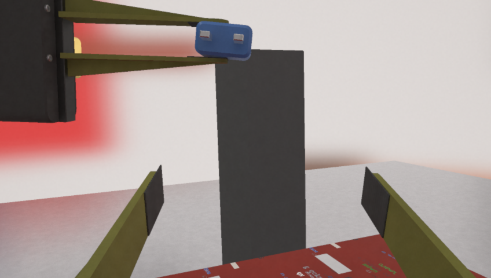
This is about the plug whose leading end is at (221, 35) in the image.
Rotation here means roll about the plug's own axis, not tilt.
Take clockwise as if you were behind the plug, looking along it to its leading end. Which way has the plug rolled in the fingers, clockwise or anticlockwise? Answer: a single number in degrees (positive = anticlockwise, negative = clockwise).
3.6

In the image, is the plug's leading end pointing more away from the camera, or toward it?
Toward
